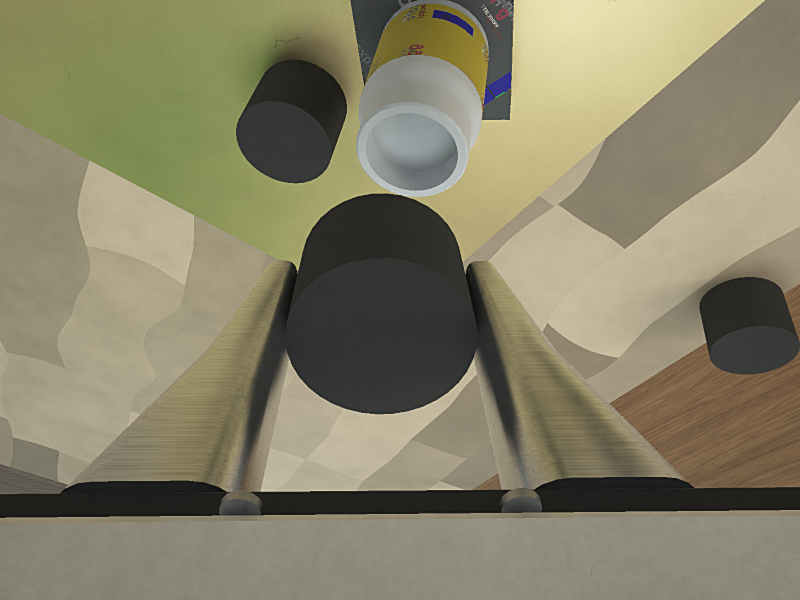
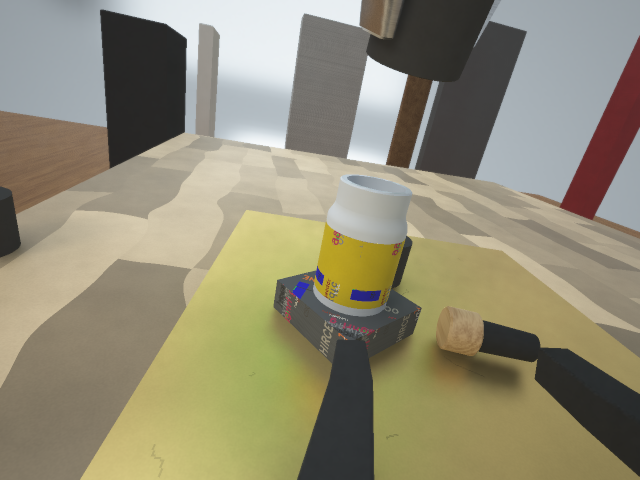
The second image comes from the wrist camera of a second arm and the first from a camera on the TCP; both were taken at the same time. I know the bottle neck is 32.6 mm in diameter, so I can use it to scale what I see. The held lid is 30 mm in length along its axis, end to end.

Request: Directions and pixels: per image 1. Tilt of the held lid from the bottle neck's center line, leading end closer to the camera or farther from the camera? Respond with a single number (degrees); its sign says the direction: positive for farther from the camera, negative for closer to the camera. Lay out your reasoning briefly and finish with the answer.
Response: If it were straight, the held lid would be seen about 47° from end-on
It's seen about 29° from end-on
Its rear end leans 47 - 29 = 18° closer to the camera, so its leading end points farther from the camera
=> +18
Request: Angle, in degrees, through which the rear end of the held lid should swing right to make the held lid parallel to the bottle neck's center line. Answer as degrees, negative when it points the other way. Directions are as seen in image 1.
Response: -6
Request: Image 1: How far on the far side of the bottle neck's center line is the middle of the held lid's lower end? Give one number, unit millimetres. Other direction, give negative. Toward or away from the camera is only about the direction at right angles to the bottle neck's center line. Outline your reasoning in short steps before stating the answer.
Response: Image 1: leading end at (381, 267), bottle neck at (411, 154)
Image 2: leading end at (412, 63), bottle neck at (376, 183)
Let g be the gap along the axis, d the offset away from image 1's camera, and s the offset to the right in image 1
s ≈ -1.0 mm
In image 1 it looks 26.6 mm out along the axis: 0.6 g + 0.8 d = 26.6
In image 2 it looks 47.1 mm out along the axis: 0.98 g + 0.15 d - 0.11 s = 47.1
Solving: g = 48.4 mm, d = -3.1 mm
=> -3.1
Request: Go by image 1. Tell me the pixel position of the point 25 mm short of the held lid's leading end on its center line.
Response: (381, 328)
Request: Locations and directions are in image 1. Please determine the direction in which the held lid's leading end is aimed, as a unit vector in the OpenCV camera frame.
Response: [-0.02, -0.53, 0.85]
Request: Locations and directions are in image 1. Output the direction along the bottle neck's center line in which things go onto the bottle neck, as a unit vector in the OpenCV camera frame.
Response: [0.15, -0.75, 0.64]
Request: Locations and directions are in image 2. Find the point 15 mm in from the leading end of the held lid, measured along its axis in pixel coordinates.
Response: (428, 18)
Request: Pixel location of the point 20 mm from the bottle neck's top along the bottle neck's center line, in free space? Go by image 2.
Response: (387, 137)
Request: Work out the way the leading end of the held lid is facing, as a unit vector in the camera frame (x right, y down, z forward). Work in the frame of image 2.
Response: [-0.20, 0.73, 0.66]
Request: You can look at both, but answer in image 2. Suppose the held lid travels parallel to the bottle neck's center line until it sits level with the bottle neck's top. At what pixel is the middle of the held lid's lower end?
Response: (381, 185)
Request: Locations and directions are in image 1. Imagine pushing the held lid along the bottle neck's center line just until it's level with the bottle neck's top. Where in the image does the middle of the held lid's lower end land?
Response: (409, 144)
